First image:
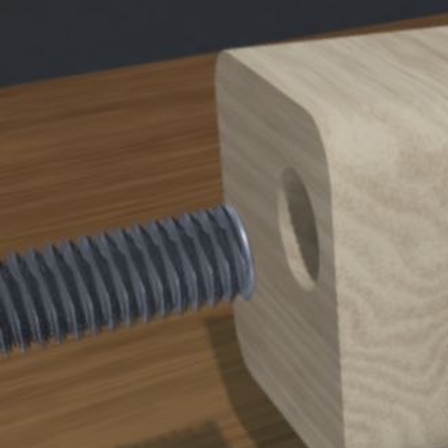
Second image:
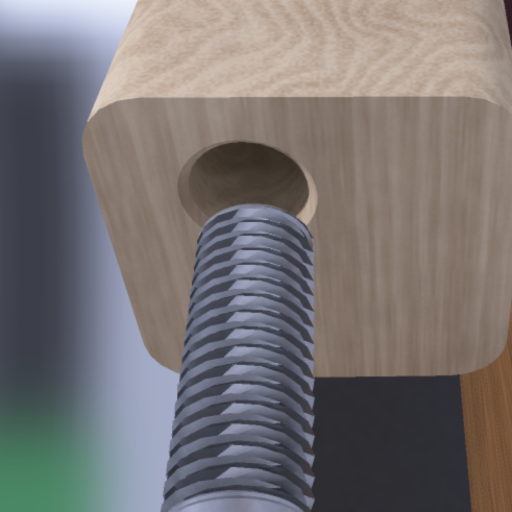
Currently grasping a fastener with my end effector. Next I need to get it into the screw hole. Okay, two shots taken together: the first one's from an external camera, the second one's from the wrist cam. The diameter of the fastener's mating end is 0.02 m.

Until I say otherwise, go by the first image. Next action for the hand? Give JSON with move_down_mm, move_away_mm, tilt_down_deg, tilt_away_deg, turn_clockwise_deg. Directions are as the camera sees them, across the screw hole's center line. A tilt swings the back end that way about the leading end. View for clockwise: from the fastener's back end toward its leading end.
{"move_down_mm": -2.1, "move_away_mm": -1.8, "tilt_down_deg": -3, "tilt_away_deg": -1, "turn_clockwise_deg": 0}
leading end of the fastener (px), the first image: (240, 250)
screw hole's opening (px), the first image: (298, 229)
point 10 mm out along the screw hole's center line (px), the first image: (248, 237)
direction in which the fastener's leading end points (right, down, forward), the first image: [0.88, -0.23, 0.42]
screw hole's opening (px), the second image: (248, 195)
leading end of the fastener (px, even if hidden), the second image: (256, 243)
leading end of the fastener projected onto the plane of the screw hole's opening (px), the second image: (263, 198)
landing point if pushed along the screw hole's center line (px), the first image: (297, 240)
